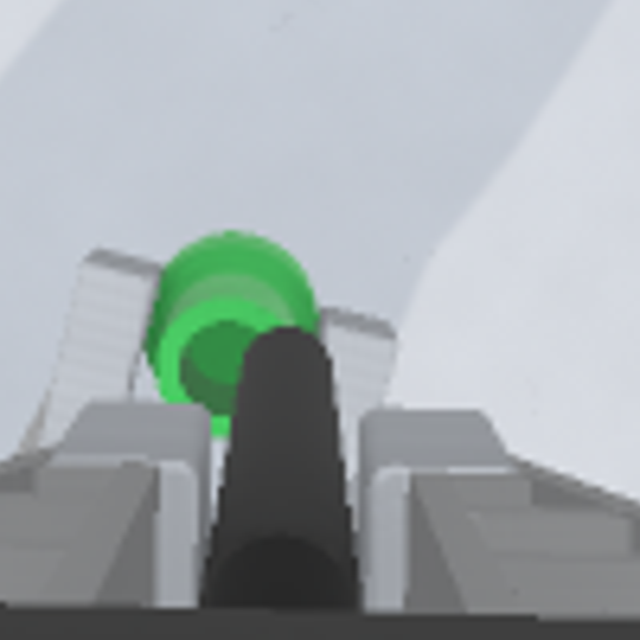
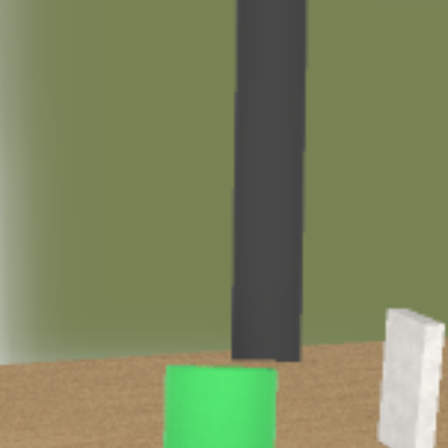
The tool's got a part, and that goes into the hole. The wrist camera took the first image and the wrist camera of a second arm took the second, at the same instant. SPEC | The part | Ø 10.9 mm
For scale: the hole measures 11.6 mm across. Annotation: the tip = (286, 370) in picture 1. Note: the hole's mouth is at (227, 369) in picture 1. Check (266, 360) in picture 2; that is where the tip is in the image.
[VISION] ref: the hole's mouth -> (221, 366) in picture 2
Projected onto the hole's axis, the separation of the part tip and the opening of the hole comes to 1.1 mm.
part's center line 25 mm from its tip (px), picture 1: (286, 400)
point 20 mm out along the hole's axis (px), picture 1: (224, 392)
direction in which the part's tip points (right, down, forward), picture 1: [-0.02, -0.08, 1.00]
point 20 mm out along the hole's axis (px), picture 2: (225, 235)
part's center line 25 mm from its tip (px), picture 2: (268, 198)
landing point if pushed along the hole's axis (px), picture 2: (265, 368)
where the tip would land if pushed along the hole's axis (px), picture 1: (286, 369)

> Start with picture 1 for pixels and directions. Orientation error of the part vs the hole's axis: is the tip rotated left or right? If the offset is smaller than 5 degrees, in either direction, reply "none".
none

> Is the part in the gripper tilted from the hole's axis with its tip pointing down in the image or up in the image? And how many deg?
0 degrees

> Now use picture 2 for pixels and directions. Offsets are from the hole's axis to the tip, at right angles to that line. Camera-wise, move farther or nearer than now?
Nearer

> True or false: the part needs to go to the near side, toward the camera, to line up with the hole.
True
